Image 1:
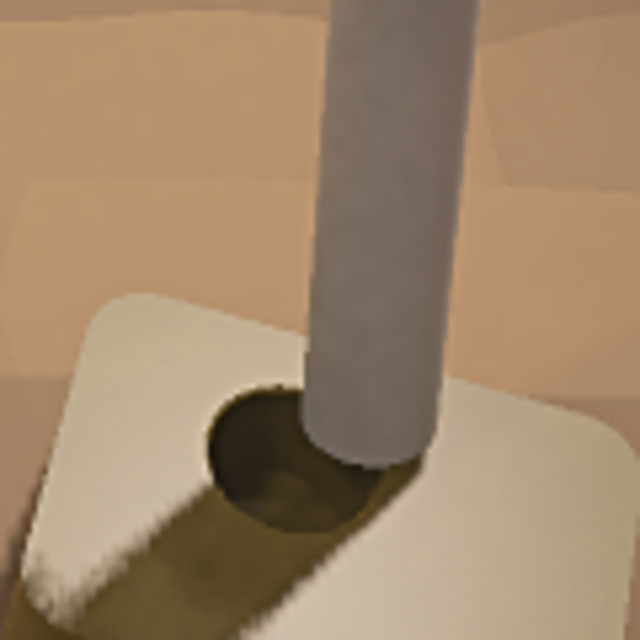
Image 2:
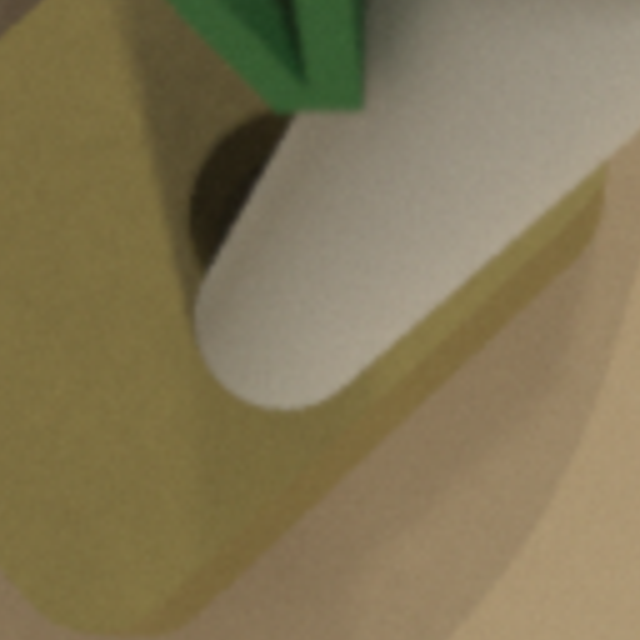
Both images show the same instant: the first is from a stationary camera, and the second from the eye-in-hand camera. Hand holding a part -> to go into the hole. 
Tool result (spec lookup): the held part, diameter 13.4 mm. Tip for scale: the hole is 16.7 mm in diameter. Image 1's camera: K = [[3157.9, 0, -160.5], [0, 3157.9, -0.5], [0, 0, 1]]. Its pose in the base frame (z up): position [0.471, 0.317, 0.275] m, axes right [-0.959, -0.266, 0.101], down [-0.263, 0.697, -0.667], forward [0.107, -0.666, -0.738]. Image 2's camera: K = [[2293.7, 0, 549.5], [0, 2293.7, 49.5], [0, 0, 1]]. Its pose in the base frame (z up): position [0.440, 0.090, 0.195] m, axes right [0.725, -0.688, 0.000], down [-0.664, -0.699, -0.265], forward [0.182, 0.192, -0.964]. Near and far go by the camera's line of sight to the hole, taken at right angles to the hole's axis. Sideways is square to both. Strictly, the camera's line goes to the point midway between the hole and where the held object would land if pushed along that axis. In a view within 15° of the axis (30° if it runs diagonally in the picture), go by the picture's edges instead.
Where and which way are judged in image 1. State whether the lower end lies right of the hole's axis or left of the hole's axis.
right

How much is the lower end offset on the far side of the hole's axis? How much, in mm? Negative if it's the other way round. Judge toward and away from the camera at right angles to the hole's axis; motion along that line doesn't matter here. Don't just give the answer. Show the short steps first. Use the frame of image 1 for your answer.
Image 1: lower end at [369, 418], hole at [293, 458]
Image 2: lower end at [284, 320], hole at [295, 211]
Let g be the gap along the axis, d the offset away from image 1's camera, and s the offset to the right in image 1
s ≈ 5.5 mm
In image 1 it looks 6.4 mm out along the axis: 0.59 g + 0.8 d - 0.01 s = 6.4
In image 2 it looks -6.8 mm out along the axis: 0.22 g - 0.97 d - 0.12 s = -6.8
Solving: g = 1.8 mm, d = 6.7 mm
Final answer: +6.7

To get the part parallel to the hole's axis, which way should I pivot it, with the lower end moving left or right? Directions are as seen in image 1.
left

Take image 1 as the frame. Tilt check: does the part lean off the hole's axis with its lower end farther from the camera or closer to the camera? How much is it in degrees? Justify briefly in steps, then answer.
If it were straight, the part would be seen about 38° from end-on
It's seen about 46° from end-on
Its top leans 46 - 38 = 8° farther from the camera, so its lower end points closer to the camera
Final answer: closer, 8 deg
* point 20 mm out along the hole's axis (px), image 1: [337, 339]
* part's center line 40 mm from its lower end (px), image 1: [396, 101]
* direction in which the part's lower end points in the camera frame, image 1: [0.04, 0.80, 0.59]
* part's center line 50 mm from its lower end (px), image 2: [403, 173]
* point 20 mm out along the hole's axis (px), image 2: [264, 153]
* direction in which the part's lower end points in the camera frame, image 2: [-0.24, 0.27, 0.93]
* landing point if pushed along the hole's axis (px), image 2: [286, 323]
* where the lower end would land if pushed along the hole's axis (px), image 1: [365, 428]
